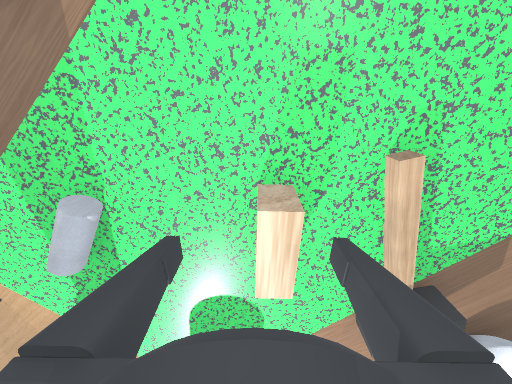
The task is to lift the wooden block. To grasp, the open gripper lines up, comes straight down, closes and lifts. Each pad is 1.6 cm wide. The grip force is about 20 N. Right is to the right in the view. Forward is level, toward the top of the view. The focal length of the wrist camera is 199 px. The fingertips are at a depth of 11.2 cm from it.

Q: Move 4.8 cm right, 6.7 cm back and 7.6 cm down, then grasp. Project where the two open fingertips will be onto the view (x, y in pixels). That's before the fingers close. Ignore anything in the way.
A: (262, 250) and (342, 251)

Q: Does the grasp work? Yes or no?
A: No
